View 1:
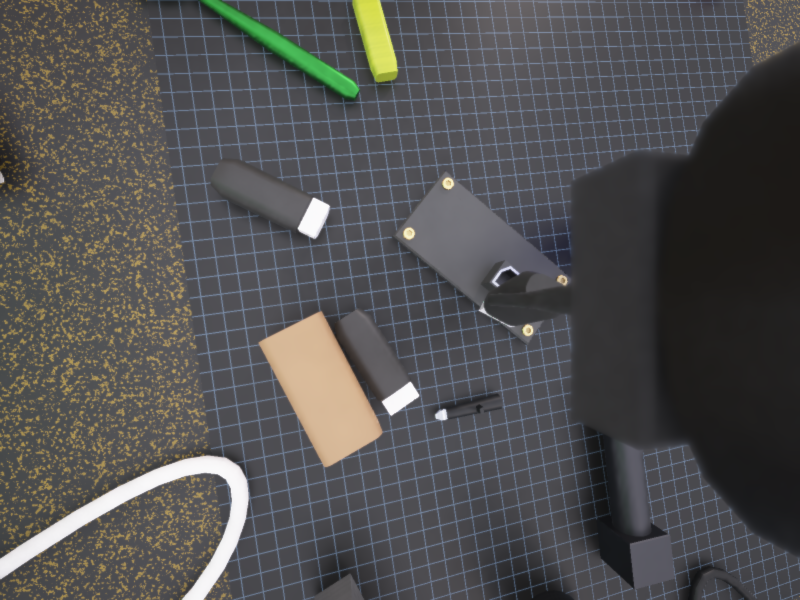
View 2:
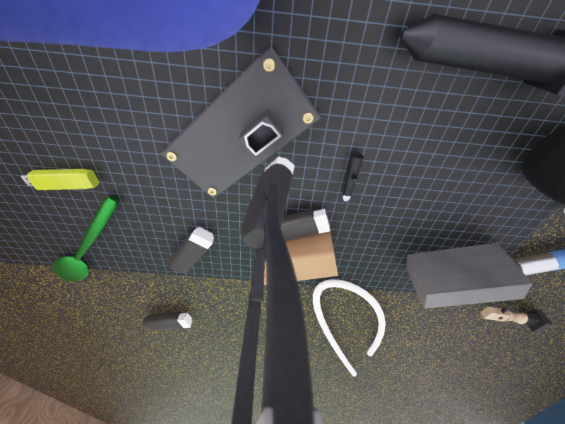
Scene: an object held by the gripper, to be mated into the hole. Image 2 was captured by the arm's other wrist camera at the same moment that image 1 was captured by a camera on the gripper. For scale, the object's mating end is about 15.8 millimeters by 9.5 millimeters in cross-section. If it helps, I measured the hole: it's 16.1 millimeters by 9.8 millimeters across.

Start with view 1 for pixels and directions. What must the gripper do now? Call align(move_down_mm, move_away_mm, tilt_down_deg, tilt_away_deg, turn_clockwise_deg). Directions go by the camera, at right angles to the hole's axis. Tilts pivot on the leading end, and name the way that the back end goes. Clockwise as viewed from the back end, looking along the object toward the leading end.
align(-11.3, 12.1, 7, 7, 9)
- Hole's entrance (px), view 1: [513, 283]
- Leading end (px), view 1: [498, 309]
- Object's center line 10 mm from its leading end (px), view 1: [506, 306]
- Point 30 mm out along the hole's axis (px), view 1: [549, 278]
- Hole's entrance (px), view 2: [260, 137]
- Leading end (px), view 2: [278, 168]
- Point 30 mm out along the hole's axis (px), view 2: [254, 165]
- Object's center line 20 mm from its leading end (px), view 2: [271, 191]
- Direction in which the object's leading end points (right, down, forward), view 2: [0.16, -0.70, 0.70]
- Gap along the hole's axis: 7.7 mm
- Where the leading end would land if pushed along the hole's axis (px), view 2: [278, 161]
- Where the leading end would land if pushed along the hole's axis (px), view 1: [491, 309]
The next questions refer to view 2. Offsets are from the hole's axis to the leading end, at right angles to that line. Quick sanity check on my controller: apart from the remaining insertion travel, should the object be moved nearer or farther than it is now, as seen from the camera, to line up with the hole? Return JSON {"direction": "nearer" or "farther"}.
{"direction": "nearer"}
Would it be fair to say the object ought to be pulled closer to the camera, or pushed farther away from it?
pulled
